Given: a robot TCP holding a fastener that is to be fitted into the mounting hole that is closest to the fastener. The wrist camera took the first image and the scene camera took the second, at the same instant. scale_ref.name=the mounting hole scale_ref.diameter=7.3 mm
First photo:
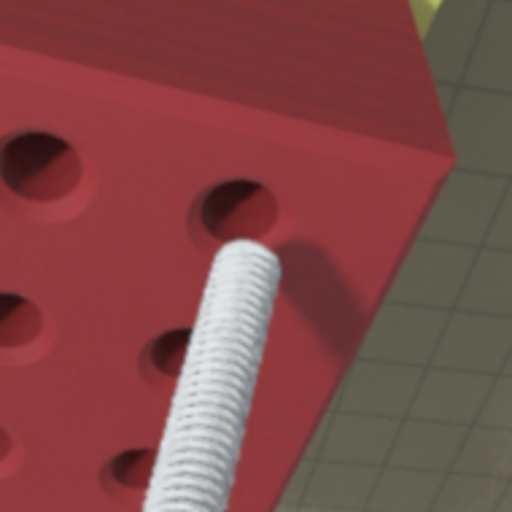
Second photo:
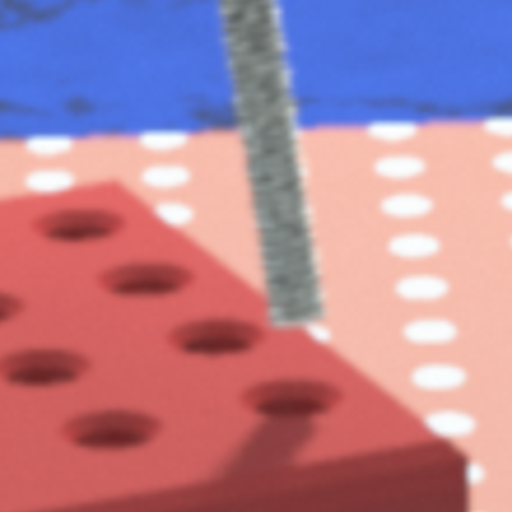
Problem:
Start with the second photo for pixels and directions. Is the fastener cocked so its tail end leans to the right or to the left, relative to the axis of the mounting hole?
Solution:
left
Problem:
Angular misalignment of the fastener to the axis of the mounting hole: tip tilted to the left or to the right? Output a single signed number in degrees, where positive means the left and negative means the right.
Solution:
-8
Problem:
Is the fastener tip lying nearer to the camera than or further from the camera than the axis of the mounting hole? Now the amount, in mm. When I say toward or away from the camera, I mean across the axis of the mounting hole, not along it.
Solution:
further, 0.6 mm
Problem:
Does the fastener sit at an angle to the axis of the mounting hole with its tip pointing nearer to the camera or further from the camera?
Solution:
nearer
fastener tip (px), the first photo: [247, 266]
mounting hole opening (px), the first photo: [240, 221]
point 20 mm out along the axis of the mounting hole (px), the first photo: [256, 373]
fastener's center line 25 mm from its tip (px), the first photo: [193, 475]
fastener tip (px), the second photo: [298, 321]
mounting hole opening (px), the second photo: [291, 398]
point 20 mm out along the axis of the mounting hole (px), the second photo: [288, 203]
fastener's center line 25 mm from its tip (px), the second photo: [257, 67]
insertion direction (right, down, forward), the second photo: [0.08, 0.92, 0.39]
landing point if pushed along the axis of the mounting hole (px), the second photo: [299, 395]
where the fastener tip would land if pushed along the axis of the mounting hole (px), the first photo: [241, 212]
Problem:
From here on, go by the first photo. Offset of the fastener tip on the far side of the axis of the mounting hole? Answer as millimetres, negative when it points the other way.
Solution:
-1.0
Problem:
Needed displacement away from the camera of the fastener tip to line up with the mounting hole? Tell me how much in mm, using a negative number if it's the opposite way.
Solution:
1.0
